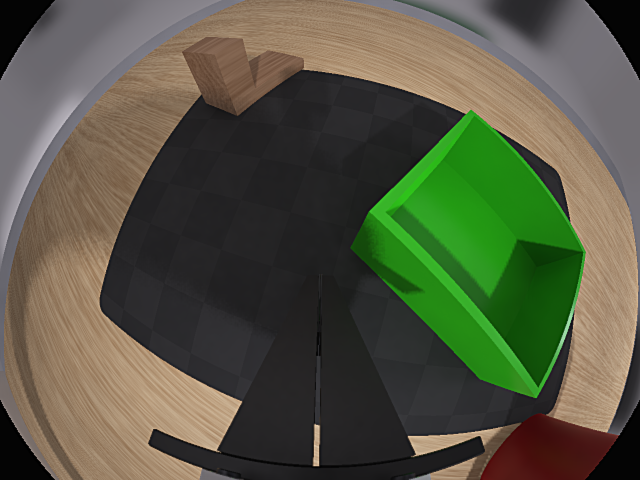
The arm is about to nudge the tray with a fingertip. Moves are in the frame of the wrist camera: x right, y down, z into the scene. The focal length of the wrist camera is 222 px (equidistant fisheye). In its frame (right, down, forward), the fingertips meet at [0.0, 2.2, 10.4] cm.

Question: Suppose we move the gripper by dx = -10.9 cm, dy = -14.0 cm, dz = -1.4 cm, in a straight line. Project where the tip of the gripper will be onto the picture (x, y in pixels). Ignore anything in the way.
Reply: [160, 67]

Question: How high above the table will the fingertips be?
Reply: 6.3 cm

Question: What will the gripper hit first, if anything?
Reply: Nothing
